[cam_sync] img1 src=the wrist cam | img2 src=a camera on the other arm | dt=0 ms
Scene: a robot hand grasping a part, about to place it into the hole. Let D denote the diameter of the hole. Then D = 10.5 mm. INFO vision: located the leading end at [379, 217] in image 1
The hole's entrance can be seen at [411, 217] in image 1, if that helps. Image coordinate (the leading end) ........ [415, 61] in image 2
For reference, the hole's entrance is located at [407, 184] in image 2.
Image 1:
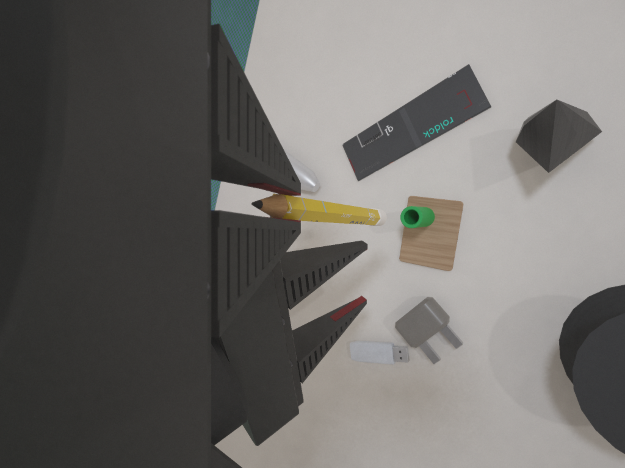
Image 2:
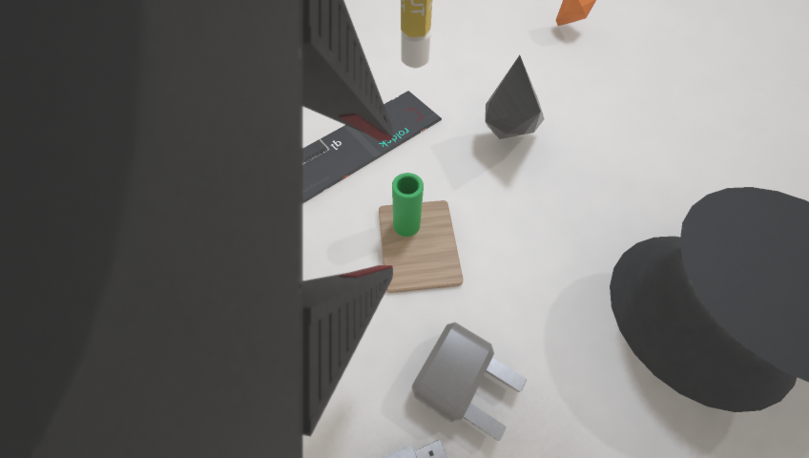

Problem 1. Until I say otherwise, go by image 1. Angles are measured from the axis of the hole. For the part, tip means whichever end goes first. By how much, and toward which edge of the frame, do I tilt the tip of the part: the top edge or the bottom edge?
3° toward the top edge
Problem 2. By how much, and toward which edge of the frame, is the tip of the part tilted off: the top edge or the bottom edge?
3° toward the bottom edge
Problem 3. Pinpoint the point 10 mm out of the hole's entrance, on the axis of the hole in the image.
[406, 217]
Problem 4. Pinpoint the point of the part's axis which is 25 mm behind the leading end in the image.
[360, 215]
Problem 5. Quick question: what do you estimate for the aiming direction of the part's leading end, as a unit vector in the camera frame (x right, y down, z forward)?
[0.51, 0.00, 0.86]
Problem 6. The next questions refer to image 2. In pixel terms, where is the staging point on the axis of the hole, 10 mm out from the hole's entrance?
[408, 171]
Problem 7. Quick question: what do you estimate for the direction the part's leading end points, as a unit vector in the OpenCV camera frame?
[0.00, 0.53, 0.84]
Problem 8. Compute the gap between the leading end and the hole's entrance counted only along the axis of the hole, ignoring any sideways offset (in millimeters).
66.4
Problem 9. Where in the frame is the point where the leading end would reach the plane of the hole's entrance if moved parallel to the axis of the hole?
[410, 184]
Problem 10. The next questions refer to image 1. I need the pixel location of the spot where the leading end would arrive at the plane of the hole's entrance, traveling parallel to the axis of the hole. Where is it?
[413, 217]
